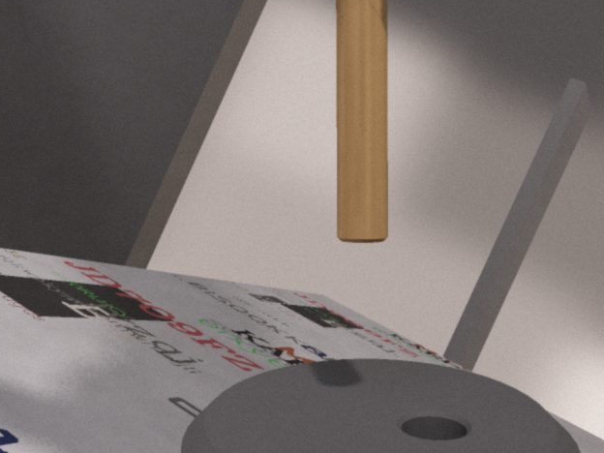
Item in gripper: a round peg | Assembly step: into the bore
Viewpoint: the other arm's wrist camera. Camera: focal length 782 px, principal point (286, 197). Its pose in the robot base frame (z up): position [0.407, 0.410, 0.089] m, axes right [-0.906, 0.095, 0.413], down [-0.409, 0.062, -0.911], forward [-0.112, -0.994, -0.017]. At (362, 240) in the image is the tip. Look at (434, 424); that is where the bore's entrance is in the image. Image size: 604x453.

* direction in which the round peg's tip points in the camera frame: [0.01, 1.00, 0.03]
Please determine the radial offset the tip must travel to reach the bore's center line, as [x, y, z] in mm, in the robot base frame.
[-6.1, 4.2, 2.7]
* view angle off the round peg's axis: 85 deg
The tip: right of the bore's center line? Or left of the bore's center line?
left
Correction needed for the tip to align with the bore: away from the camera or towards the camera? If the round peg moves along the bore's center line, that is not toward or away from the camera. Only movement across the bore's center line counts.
towards
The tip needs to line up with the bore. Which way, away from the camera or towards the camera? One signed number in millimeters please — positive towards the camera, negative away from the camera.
2.5
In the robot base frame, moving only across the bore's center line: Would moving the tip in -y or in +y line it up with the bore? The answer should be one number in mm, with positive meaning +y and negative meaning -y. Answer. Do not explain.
4.2
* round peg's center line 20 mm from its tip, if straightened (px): (362, 46)
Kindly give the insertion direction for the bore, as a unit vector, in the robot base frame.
[-0.43, -0.05, -0.90]
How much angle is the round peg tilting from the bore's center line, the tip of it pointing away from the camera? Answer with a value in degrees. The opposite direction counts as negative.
-5
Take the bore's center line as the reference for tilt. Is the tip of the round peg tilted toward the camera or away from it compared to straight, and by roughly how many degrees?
Toward the camera, 5°
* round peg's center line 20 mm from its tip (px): (361, 48)
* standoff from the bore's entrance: 18.6 mm
